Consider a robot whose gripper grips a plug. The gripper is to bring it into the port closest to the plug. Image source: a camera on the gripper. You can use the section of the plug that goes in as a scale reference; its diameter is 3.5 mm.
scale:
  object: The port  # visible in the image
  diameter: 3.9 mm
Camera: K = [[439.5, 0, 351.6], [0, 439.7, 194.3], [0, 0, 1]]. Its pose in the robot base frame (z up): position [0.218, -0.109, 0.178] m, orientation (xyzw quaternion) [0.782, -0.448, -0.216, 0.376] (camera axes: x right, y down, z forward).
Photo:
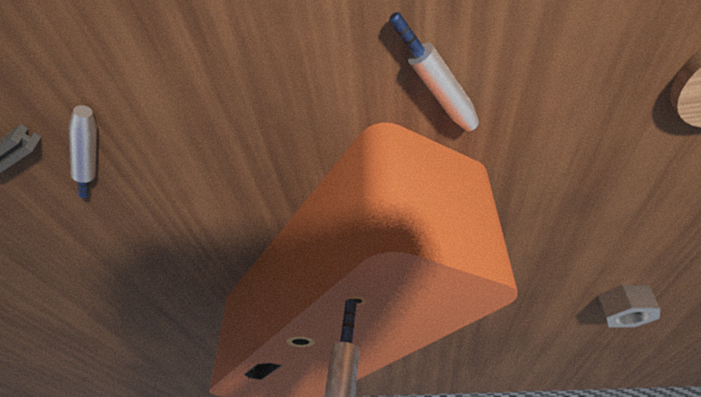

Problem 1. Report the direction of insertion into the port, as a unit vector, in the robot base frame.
[0.00, 0.00, -1.00]
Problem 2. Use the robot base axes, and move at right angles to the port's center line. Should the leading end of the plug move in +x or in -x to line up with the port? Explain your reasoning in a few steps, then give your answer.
Move right ≈ 1.5 mm, along [0.51, -0.86, 0.00]
Move away from the camera ≈ 9.0 mm, along [-0.86, -0.51, 0.00]
x: 1.5 × 0.51 + 9.0 × -0.86 = -7.0 mm
So: -x
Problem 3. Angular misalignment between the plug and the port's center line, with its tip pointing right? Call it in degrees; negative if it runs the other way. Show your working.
Tip at [351, 300]
20 mm back along its center line: [342, 369]
If it were straight, that would be at [351, 370]
The difference has a component of 8.5 px left
At about 3.73 px/mm, that's 8.5 / 3.73 = 2.3 mm
Its rear end leans asin(2.3 / 20) = 7° that way, so its tip points right
So: 7
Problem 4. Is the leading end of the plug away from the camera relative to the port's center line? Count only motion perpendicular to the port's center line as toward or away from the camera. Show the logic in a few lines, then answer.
Tip at [351, 300], port at [356, 300]
Gap along the axis ≈ 4.1 mm
Pushed straight in, it lands at [351, 288]
Its miss has a component of 12.9 px toward the camera
Scale that way ≈ 1.44 px/mm
Offset = 12.9 / 1.44 = 9.0 mm
So: no
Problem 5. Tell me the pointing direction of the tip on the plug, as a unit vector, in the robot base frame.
[0.06, -0.10, -0.99]
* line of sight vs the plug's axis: 65°
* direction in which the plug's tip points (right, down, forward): [0.11, -0.78, 0.62]
